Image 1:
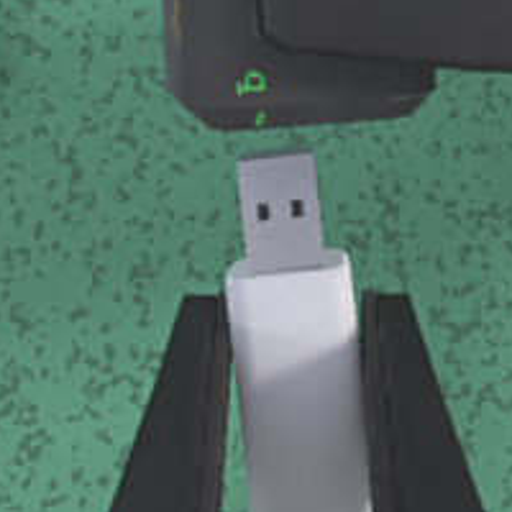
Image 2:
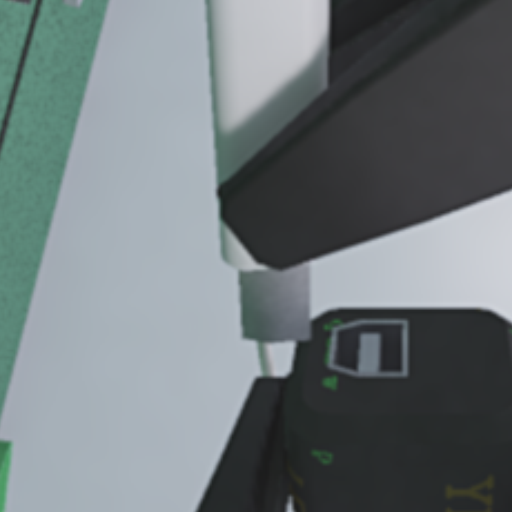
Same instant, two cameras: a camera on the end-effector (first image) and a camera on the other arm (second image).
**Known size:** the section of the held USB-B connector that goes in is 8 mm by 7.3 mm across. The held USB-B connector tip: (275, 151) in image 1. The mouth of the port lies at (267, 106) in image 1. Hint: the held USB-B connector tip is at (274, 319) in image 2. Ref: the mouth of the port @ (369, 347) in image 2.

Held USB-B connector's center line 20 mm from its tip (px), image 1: (295, 339)
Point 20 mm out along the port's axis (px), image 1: (277, 313)
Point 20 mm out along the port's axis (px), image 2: (365, 199)
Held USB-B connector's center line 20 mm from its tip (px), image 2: (270, 166)
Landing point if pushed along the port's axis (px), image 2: (277, 361)
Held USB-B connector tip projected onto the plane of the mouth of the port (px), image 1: (272, 95)
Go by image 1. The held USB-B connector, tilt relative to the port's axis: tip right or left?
Left
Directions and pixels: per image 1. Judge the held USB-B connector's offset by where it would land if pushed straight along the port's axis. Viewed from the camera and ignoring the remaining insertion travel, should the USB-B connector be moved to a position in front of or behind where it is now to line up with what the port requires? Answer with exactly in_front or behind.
in_front
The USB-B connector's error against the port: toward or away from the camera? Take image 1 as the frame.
Away
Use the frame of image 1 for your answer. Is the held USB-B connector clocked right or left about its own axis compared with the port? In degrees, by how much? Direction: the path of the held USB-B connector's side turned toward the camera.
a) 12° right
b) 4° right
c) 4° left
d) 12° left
d
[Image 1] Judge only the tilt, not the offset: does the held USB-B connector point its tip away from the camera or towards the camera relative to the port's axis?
Away
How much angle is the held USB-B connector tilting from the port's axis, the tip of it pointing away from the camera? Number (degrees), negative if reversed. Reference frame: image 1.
2
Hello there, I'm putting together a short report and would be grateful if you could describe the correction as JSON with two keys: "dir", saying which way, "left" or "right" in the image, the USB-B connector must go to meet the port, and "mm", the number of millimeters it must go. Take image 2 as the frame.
{"dir": "right", "mm": 10.5}
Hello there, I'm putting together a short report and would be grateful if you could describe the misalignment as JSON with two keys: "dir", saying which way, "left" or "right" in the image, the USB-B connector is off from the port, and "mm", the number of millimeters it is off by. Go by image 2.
{"dir": "left", "mm": 10.5}
